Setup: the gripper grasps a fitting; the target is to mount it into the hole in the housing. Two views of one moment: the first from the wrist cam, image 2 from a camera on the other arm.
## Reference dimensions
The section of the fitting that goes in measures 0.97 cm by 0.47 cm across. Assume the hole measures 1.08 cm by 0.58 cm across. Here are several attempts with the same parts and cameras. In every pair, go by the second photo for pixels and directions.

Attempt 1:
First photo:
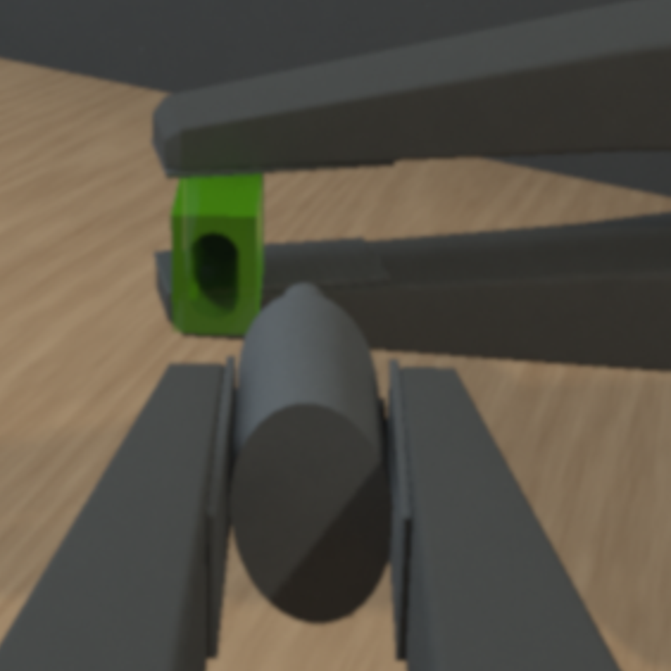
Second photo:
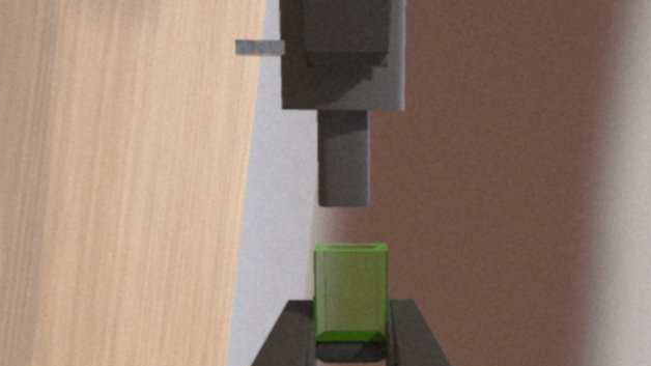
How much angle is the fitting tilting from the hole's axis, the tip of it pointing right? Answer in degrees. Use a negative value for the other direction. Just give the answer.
0
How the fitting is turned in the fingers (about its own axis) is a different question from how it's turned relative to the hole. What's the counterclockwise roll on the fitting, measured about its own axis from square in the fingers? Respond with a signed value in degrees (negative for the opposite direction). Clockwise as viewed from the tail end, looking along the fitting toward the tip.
7
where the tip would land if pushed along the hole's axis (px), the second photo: [344, 255]

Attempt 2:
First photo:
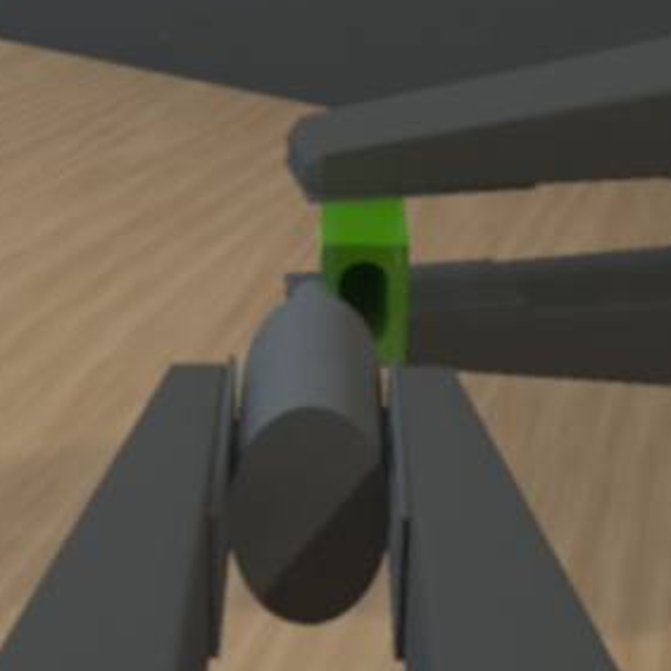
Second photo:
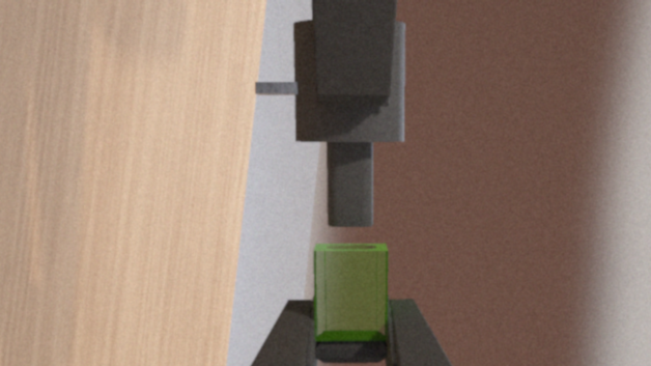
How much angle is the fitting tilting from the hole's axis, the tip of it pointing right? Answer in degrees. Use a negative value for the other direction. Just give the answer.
0
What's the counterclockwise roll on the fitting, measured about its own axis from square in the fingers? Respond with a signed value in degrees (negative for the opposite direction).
0
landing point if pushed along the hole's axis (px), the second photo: [350, 243]
